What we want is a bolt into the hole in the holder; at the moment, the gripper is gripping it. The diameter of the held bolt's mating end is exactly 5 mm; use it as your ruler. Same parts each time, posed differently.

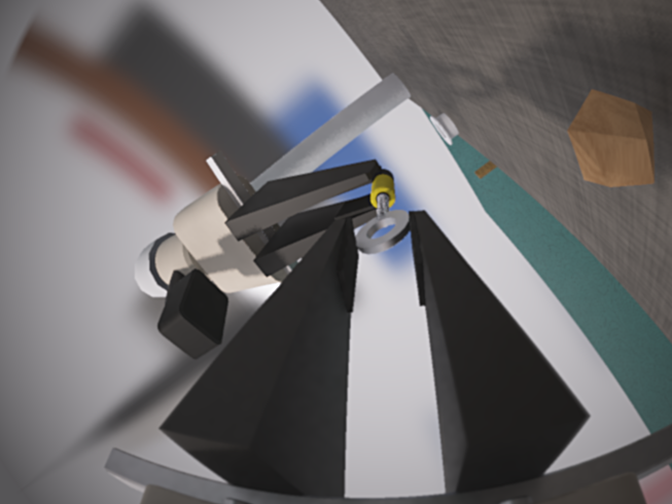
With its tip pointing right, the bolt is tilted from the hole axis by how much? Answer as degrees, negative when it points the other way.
0
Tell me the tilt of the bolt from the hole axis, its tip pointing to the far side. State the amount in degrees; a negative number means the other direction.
0
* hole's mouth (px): (383, 198)

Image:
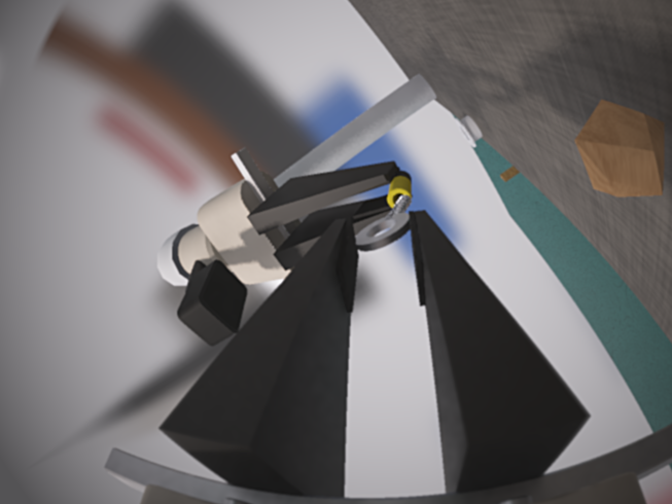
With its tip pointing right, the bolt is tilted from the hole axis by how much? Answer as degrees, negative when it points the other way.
15
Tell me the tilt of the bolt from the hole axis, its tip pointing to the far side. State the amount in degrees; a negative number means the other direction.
-1
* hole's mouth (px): (399, 199)

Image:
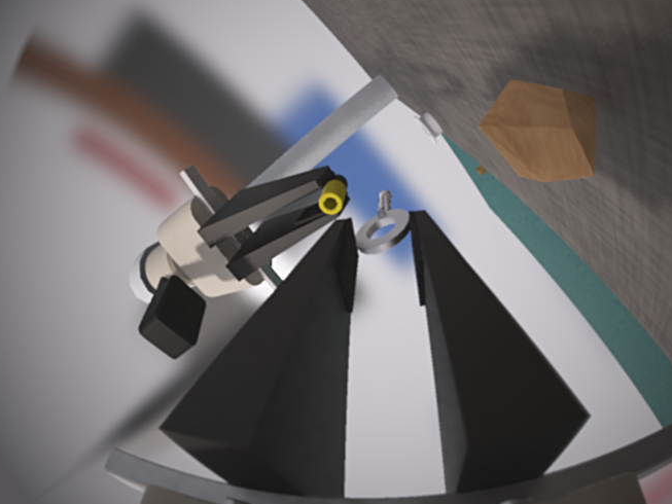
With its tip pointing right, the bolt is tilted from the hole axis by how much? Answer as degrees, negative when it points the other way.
2
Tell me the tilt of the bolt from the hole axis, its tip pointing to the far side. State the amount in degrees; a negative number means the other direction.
-4
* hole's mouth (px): (330, 203)
